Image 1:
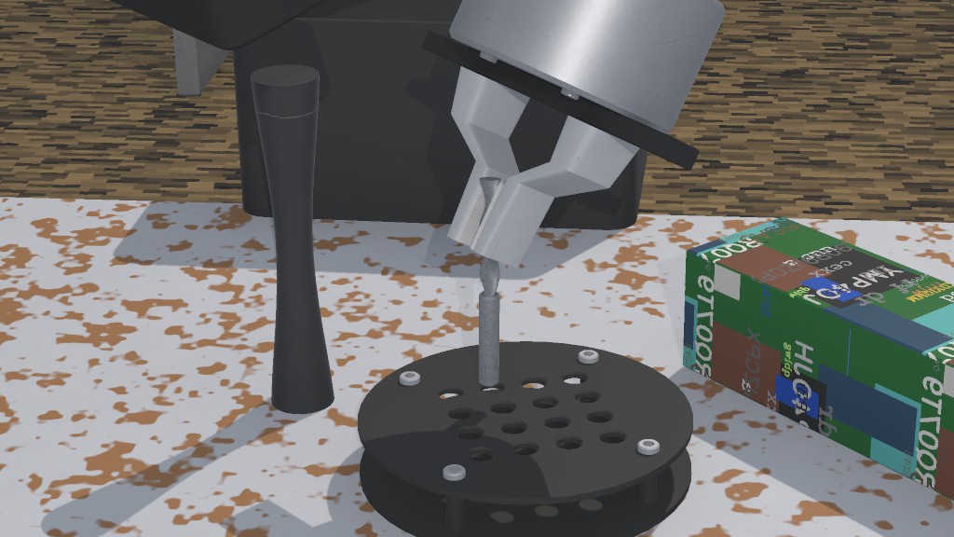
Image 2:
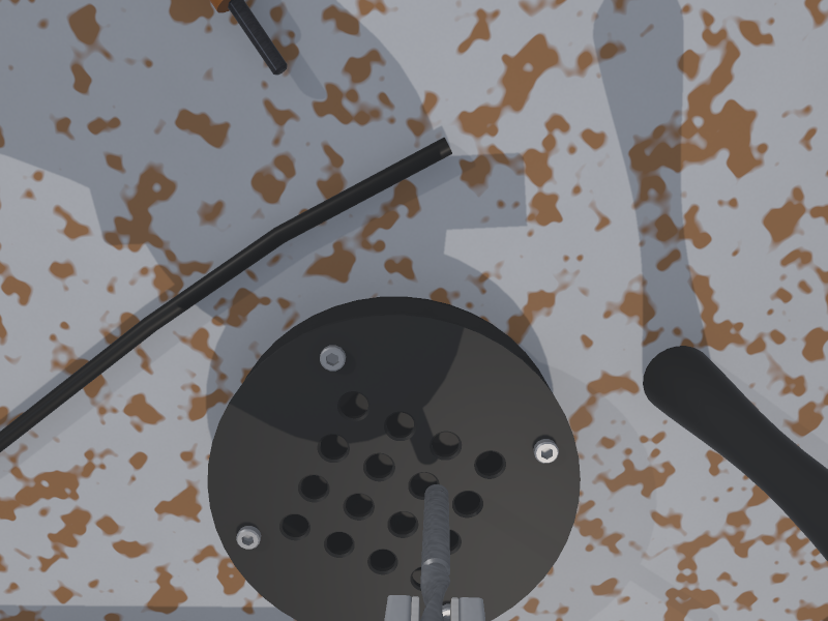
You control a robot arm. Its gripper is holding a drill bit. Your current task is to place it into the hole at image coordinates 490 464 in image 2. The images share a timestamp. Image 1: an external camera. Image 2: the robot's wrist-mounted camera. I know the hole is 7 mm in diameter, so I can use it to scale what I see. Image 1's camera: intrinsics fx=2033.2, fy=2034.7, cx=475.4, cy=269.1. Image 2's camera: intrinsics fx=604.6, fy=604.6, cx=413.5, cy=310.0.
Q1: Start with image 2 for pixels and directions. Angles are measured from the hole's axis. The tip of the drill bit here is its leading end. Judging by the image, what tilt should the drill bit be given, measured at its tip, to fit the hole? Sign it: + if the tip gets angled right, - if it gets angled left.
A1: -3°
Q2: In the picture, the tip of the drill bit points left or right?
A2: right
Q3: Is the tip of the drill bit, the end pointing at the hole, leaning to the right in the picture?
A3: Yes
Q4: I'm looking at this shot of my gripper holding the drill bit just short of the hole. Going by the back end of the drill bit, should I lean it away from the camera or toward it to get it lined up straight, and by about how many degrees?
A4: Away from the camera, 2°
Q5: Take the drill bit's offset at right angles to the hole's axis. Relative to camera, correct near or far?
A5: Near
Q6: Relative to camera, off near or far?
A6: Far
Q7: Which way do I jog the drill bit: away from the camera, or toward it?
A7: toward
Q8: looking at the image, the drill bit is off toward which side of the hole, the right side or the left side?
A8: the left side
